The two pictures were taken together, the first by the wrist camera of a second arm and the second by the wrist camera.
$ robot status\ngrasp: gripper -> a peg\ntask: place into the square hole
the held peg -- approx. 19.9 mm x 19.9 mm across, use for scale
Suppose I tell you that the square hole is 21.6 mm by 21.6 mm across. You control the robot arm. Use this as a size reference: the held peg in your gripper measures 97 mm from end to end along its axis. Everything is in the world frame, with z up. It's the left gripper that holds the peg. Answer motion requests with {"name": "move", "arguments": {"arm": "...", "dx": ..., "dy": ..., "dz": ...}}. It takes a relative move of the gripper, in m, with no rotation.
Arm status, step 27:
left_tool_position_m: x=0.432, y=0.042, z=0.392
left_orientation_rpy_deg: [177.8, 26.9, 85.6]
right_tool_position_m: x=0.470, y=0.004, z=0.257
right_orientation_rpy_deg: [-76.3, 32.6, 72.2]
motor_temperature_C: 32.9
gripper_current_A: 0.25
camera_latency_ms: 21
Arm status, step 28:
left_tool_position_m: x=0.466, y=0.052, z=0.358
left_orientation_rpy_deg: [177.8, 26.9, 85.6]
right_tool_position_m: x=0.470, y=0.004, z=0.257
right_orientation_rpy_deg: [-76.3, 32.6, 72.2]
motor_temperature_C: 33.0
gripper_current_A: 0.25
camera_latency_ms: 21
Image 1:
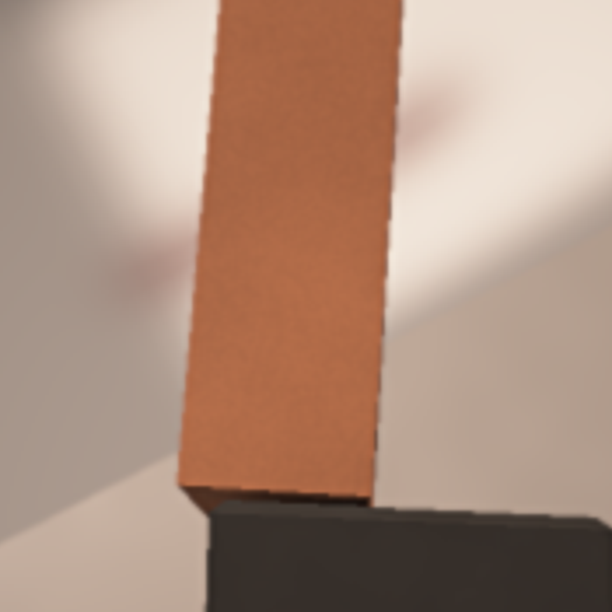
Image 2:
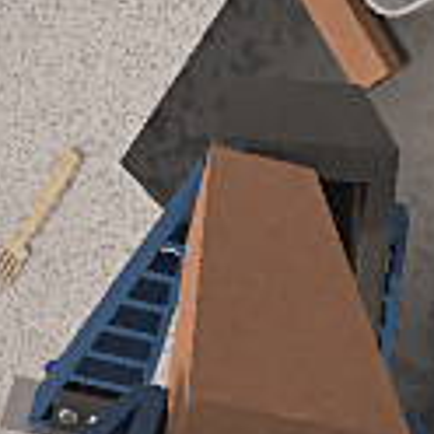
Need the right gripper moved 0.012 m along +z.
{"name": "move", "arguments": {"arm": "right", "dx": 0.000, "dy": 0.000, "dz": 0.012}}
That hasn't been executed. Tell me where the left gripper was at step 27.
x=0.432, y=0.042, z=0.392
